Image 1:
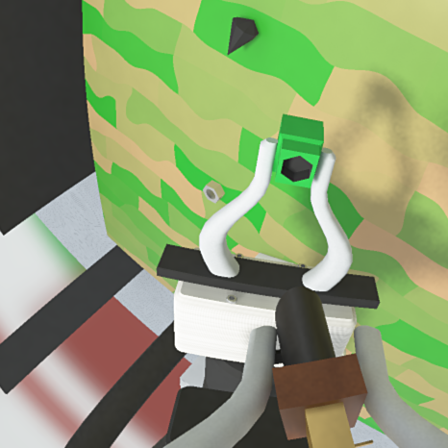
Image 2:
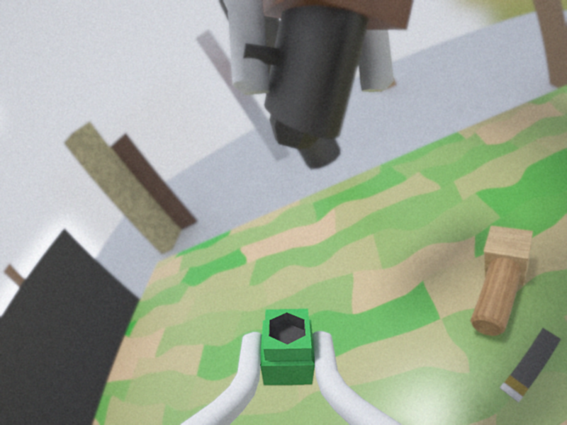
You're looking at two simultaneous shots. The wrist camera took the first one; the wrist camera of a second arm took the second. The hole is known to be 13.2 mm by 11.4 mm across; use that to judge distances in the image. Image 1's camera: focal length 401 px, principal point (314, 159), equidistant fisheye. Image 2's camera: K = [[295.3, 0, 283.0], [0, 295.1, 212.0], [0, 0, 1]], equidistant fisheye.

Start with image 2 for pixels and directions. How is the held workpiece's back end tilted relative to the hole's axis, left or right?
right
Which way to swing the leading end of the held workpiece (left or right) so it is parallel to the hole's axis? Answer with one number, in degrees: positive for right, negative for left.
11.9
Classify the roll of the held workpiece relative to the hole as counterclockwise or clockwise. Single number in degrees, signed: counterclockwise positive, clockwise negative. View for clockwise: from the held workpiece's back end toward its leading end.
12.7
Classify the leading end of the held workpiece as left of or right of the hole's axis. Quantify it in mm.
1.7 mm right
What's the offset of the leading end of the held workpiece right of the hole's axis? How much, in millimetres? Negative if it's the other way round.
1.7
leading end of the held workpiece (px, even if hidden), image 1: (295, 298)
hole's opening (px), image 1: (296, 169)
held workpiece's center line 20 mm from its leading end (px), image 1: (309, 364)
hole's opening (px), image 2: (287, 327)
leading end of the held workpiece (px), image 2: (292, 143)
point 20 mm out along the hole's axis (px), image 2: (286, 283)
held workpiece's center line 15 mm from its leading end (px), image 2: (307, 70)
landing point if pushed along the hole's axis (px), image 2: (292, 326)
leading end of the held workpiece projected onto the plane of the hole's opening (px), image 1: (301, 169)
